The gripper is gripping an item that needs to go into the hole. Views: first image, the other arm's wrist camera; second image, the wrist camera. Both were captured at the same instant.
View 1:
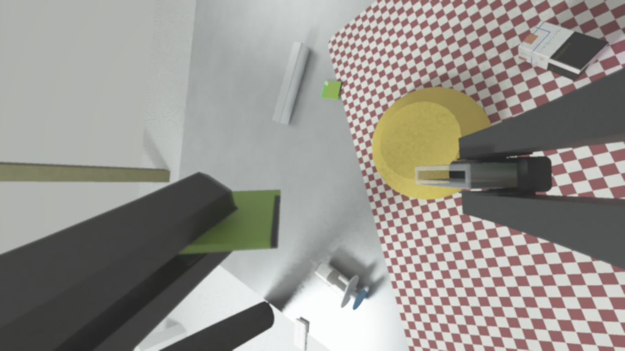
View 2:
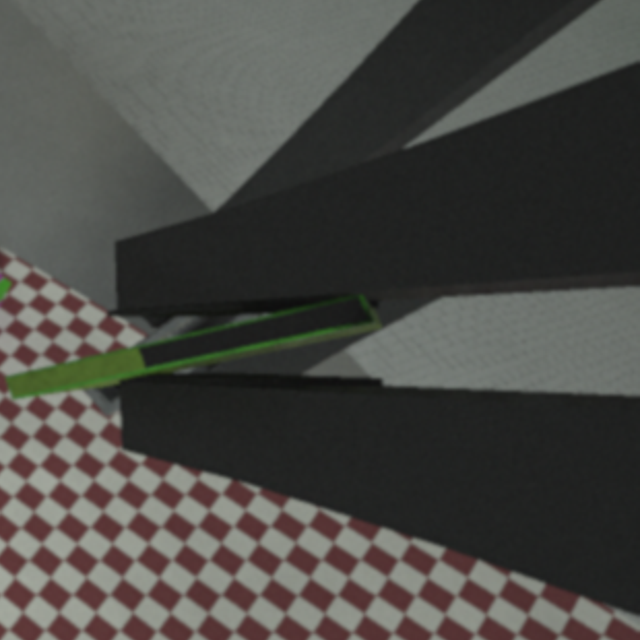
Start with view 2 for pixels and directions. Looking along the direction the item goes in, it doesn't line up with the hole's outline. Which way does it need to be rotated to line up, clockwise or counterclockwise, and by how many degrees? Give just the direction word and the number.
counterclockwise 24
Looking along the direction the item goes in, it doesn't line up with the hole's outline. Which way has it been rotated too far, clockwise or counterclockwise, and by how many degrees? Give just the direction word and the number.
clockwise 24
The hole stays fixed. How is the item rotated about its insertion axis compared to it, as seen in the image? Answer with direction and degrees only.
clockwise 24 degrees
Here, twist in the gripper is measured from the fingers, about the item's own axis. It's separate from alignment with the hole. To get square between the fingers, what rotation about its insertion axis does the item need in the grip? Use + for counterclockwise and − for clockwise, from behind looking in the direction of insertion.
-15°
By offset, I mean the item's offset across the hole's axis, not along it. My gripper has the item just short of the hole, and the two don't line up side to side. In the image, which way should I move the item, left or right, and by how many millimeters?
Left, 13.4 mm
